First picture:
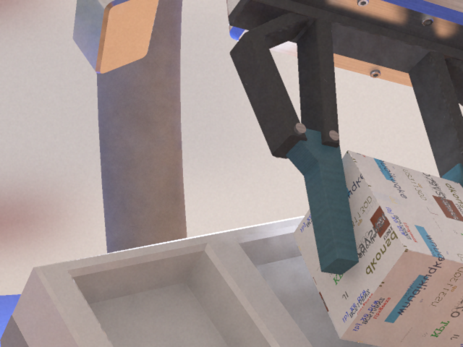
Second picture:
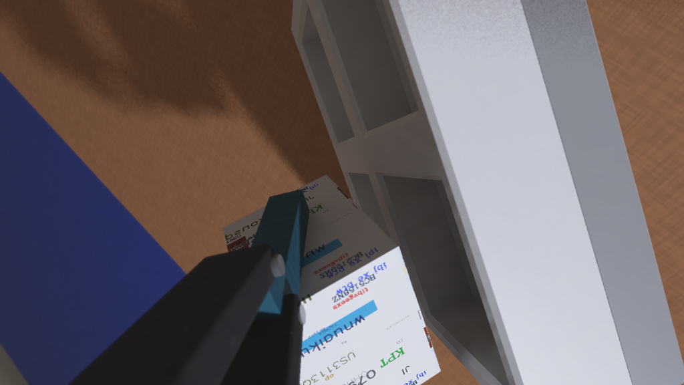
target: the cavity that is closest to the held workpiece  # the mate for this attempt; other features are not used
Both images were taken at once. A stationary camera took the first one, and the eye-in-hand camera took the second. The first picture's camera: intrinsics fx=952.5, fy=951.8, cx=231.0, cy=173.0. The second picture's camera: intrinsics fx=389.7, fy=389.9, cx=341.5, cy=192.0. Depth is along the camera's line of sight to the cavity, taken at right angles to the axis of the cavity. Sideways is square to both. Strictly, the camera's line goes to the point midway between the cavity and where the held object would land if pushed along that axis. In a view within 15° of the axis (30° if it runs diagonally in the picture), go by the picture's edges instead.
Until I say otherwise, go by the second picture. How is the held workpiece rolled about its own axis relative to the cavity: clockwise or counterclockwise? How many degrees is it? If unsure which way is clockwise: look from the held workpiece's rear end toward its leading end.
23° clockwise

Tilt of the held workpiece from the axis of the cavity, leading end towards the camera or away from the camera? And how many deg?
2° away

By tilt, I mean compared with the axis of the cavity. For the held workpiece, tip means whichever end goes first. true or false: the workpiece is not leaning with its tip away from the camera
false

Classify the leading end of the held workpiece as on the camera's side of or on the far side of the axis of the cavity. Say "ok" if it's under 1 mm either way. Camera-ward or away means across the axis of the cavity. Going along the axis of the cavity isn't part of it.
far side

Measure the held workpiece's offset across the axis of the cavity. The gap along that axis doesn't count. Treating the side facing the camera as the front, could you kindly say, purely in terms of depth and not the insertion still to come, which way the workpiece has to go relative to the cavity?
Toward the front

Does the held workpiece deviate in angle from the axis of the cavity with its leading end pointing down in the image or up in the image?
up

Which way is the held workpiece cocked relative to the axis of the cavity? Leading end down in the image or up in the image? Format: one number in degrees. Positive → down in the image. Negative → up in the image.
-7
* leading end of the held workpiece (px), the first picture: [374, 296]
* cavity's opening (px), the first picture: [334, 283]
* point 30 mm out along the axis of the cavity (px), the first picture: [369, 235]
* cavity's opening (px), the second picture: [431, 267]
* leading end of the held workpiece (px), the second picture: [379, 265]
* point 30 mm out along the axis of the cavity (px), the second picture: [347, 302]
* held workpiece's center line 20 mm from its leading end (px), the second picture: [332, 292]
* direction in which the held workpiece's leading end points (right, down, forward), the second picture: [0.87, -0.46, 0.18]
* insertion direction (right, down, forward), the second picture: [0.93, -0.35, 0.12]
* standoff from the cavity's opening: 13 mm
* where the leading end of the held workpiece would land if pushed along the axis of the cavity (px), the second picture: [412, 252]
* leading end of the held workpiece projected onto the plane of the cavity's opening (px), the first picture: [357, 317]

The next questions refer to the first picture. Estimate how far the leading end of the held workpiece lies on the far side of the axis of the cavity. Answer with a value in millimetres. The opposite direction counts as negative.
-9

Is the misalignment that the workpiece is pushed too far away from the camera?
No

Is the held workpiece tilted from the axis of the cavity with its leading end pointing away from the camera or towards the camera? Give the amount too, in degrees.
8° towards
